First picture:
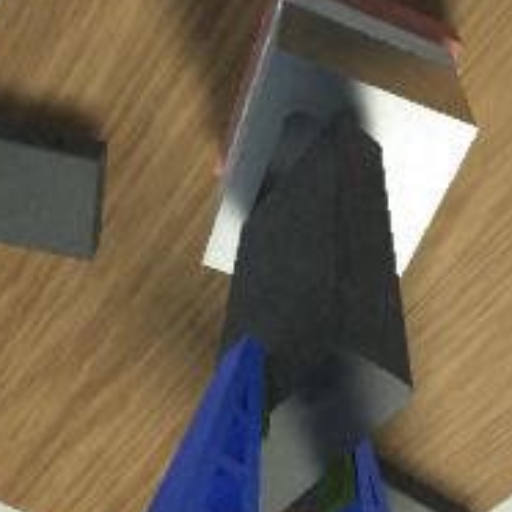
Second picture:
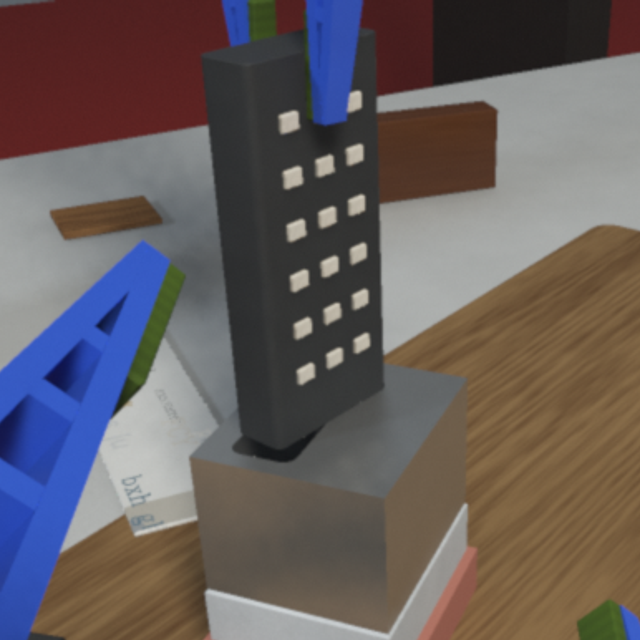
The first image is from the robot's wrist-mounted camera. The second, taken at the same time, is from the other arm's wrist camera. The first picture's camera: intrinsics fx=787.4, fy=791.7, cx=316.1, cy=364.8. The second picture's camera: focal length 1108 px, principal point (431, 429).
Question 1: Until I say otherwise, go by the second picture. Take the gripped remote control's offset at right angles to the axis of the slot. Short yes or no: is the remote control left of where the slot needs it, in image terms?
No
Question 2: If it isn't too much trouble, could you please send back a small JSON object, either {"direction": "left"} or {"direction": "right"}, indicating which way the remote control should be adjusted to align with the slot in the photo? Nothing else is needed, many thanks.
{"direction": "left"}
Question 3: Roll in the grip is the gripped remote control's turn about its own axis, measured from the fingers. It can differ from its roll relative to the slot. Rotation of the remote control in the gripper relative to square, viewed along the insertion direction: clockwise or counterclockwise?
Counterclockwise
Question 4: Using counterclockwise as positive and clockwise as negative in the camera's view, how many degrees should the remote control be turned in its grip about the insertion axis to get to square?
-5°
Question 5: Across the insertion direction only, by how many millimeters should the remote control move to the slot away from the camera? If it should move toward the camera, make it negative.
-1.8 mm
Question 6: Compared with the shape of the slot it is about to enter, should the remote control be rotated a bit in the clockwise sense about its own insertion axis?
No
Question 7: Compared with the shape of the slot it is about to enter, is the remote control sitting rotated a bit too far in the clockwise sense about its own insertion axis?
Yes
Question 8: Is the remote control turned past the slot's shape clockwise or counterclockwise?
clockwise
